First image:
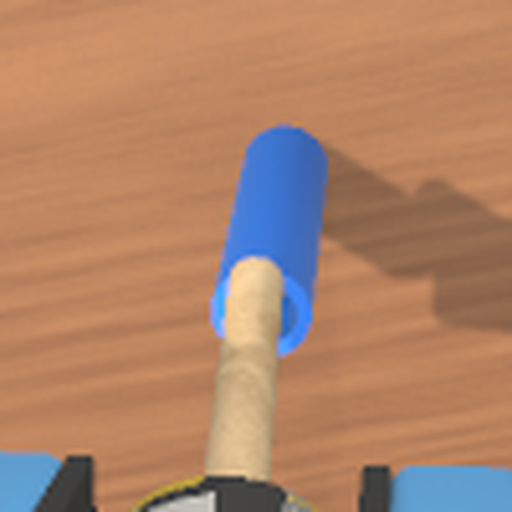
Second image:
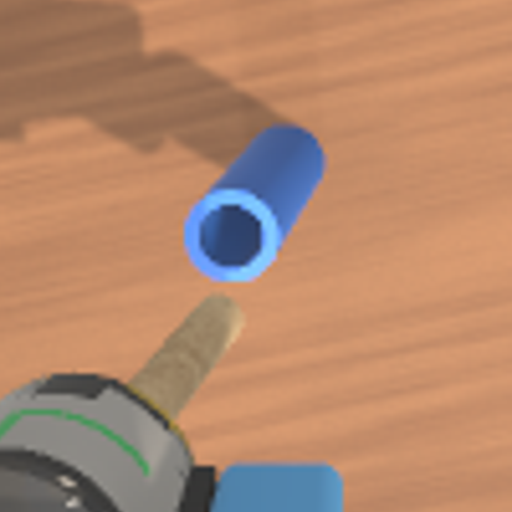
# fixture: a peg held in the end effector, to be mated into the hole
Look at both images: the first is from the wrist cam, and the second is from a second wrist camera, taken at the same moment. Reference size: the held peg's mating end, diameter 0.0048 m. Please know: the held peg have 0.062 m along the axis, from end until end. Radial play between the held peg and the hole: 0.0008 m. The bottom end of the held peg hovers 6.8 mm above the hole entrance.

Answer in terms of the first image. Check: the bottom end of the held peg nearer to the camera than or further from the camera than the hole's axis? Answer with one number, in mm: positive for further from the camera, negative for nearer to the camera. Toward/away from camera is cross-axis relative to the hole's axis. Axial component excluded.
-6.3
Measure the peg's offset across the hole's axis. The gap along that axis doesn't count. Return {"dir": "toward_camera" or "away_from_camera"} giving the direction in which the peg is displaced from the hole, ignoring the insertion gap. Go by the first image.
{"dir": "toward_camera"}
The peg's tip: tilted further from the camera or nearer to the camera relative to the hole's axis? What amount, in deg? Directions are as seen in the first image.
Nearer, 1°
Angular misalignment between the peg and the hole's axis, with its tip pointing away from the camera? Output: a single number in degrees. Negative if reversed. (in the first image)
-1
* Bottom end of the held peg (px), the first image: (256,282)
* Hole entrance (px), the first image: (261,313)
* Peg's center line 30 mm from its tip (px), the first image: (238,464)
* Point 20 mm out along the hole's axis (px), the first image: (244,419)
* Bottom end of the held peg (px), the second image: (218,319)
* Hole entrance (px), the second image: (231,236)
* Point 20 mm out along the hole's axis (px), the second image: (190,291)
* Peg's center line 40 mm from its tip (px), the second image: (99,466)
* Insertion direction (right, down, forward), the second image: [0.02, -0.13, 0.99]
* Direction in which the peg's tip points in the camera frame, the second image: [0.05, -0.11, 0.99]
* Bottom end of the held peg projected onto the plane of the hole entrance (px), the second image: (231,299)
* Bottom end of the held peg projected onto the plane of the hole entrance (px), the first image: (262,250)
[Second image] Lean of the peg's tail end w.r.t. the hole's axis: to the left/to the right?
Left
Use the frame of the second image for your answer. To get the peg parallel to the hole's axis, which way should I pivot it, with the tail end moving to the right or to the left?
Right
